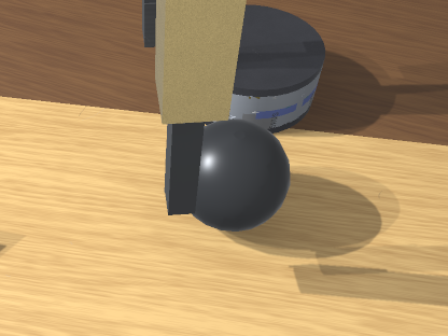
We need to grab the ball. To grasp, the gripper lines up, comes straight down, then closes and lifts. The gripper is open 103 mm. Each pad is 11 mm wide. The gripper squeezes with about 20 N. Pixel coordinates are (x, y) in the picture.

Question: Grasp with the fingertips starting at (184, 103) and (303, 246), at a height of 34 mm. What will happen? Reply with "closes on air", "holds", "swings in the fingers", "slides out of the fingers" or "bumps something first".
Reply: holds
